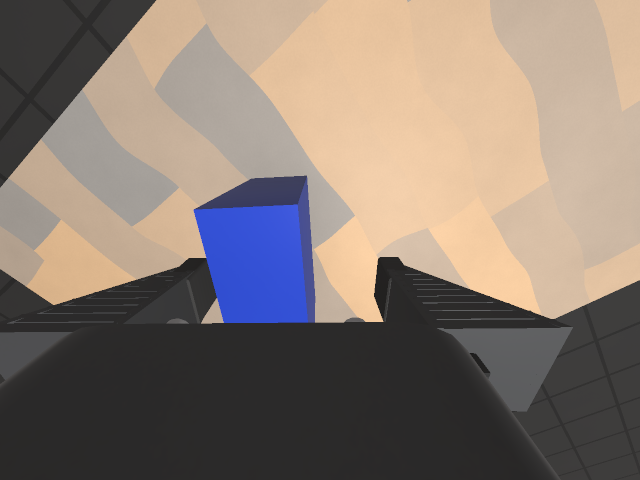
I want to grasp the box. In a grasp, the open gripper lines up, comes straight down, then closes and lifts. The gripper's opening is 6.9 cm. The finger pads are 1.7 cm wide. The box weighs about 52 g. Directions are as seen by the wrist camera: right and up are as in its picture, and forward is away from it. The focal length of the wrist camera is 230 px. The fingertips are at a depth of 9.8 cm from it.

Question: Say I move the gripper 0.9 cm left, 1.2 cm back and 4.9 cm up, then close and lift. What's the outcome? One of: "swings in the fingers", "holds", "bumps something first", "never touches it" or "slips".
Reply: never touches it
